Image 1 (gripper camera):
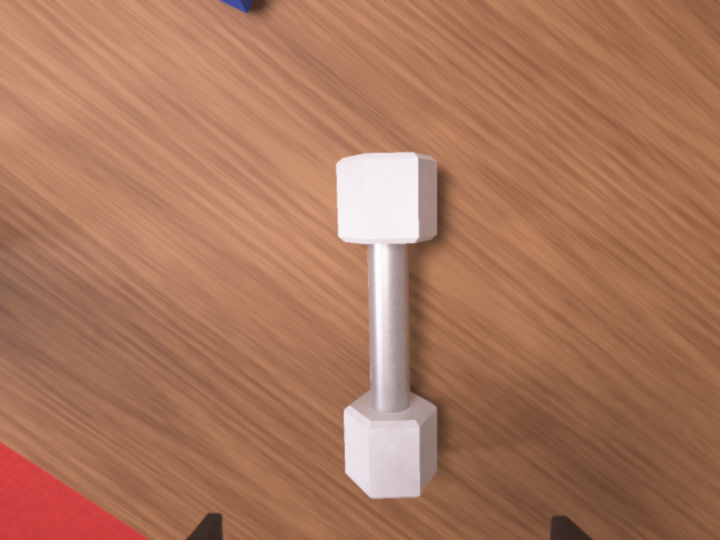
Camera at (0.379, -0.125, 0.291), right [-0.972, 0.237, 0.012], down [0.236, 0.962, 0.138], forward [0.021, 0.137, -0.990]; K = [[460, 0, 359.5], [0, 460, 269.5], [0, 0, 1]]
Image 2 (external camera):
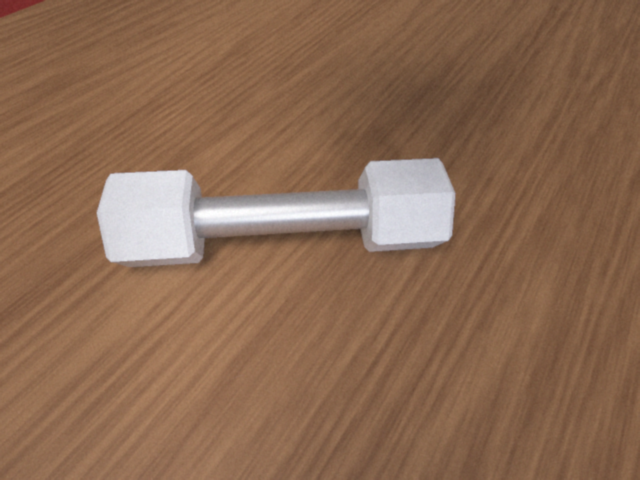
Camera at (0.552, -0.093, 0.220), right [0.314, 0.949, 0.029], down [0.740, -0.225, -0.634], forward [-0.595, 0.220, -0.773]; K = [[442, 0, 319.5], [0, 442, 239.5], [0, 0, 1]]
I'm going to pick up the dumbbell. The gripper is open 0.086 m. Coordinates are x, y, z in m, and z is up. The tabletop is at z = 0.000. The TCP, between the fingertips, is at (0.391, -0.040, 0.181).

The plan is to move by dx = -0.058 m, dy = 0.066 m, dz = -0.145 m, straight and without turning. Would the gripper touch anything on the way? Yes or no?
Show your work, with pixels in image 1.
Path of the gripper's tip: (387, 532) to (490, 436)
Height above the table: 0.181 m to 0.036 m
After 0.155 m, a finger hits the dumbbell at (405, 431).
Answer: Yes

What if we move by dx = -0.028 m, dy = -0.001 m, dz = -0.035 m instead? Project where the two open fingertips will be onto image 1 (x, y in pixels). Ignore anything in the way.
(330, 436) and (586, 438)

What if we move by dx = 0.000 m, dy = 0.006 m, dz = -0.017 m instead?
(244, 509) and (529, 511)

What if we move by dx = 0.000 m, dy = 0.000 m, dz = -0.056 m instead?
(264, 428) and (488, 430)
